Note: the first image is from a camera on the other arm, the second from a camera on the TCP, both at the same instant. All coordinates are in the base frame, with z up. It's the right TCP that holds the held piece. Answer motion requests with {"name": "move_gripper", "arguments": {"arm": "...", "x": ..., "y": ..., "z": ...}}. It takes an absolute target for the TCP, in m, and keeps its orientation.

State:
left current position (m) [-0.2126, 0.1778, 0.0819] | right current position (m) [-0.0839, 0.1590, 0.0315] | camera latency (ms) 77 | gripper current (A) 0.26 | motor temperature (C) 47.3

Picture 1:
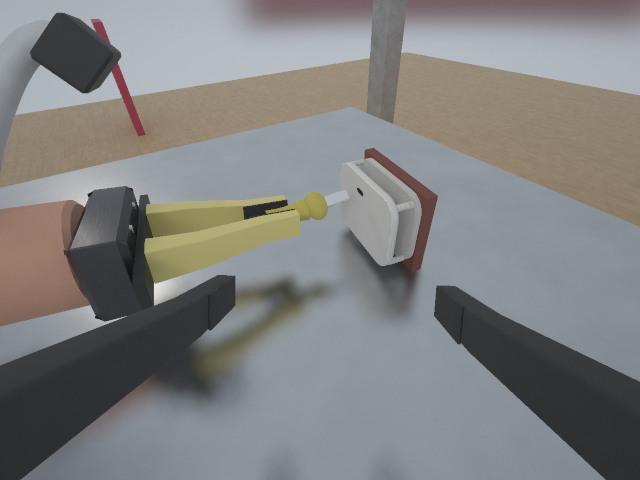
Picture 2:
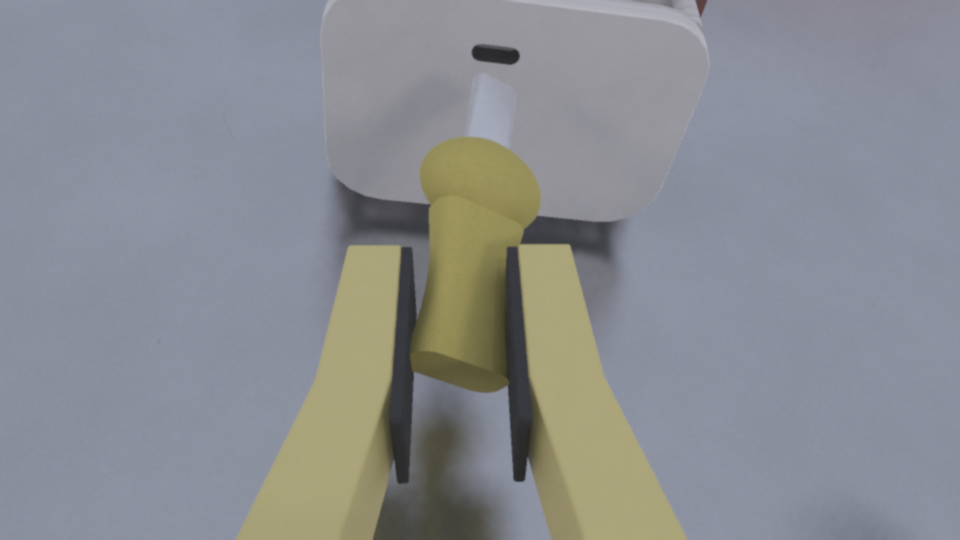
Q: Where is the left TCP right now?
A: [-0.2126, 0.1778, 0.0819]
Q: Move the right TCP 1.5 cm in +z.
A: {"name": "move_gripper", "arguments": {"arm": "right", "x": -0.0839, "y": 0.1590, "z": 0.0465}}
